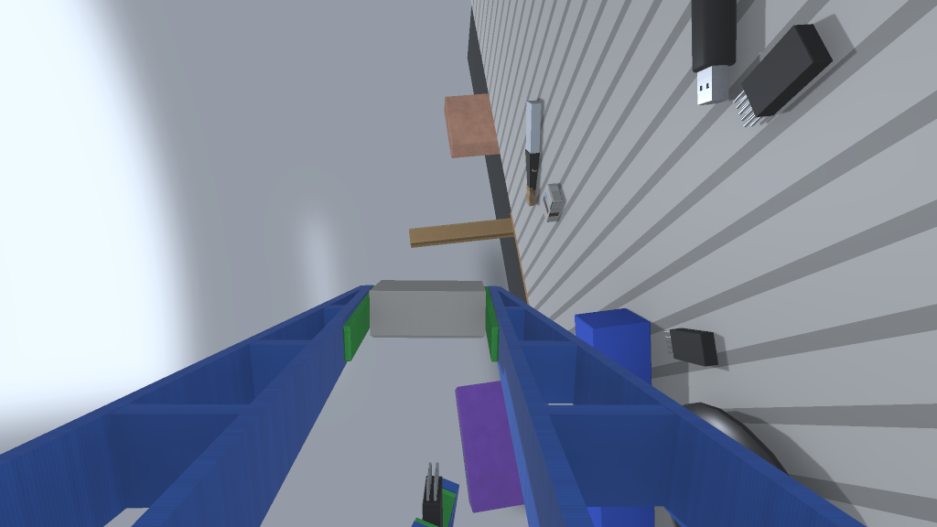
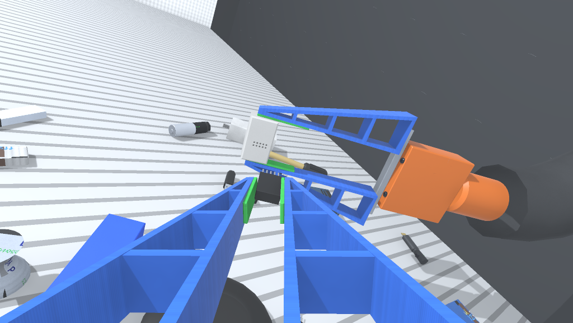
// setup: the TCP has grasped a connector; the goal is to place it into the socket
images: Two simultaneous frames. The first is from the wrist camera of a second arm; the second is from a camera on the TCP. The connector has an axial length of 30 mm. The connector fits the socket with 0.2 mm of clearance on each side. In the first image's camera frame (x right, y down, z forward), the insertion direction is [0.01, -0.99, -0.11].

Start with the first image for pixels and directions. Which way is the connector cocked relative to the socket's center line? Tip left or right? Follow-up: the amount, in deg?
1° left
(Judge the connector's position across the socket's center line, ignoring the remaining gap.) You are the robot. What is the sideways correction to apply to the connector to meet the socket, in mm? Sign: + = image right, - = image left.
+1.7 mm
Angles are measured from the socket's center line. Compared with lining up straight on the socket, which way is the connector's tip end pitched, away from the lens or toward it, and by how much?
Toward the lens, 7°
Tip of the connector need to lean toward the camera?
No
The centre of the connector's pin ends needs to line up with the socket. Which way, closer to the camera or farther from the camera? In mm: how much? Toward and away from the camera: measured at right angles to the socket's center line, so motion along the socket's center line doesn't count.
4.9 mm farther
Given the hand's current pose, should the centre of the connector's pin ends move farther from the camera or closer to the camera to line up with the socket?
farther
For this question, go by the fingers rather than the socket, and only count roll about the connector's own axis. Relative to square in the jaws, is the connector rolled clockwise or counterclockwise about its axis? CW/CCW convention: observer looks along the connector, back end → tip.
clockwise
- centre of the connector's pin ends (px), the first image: [432, 473]
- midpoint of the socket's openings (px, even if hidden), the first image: [437, 330]
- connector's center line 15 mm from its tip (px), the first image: [433, 508]
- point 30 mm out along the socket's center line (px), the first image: [437, 411]
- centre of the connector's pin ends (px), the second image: [270, 173]
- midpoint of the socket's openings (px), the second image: [259, 145]
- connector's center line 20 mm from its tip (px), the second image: [268, 188]
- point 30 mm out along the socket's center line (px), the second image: [261, 160]
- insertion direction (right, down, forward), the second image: [-0.11, -0.42, 0.90]
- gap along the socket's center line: 50.2 mm
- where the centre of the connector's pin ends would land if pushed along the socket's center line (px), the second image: [266, 144]
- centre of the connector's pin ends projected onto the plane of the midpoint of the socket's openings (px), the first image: [432, 334]
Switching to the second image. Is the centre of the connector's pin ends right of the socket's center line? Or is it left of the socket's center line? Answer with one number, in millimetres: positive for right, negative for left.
5.2
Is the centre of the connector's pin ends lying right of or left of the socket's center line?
right
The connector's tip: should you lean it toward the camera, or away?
toward
